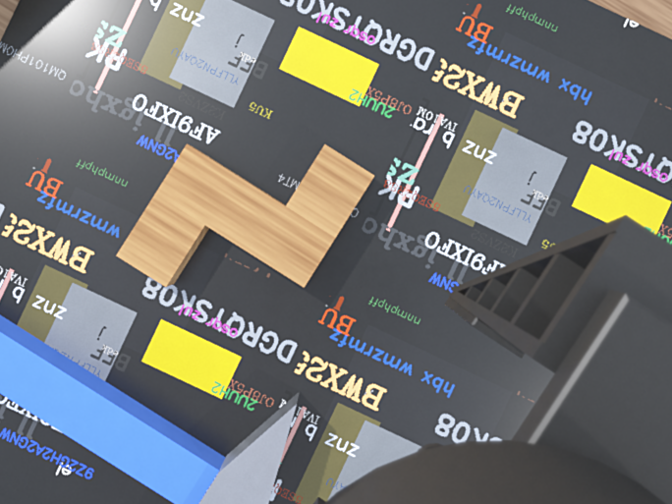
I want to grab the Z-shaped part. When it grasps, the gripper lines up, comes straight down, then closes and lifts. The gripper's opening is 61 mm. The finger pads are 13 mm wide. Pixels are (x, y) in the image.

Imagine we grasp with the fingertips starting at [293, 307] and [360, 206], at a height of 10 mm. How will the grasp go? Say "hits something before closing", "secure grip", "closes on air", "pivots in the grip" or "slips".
hits something before closing
